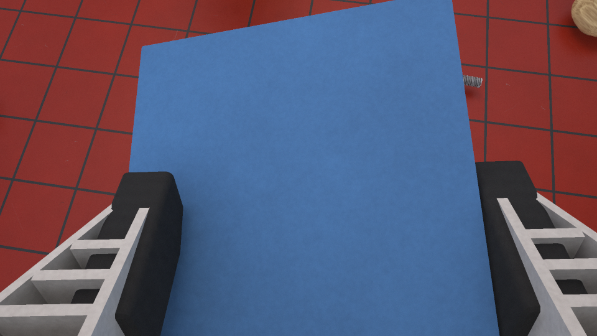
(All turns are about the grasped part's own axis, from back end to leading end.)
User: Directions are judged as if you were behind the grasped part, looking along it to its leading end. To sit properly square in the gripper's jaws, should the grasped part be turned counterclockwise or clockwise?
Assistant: clockwise
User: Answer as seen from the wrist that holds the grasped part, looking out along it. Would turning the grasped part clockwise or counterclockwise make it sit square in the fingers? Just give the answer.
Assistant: clockwise
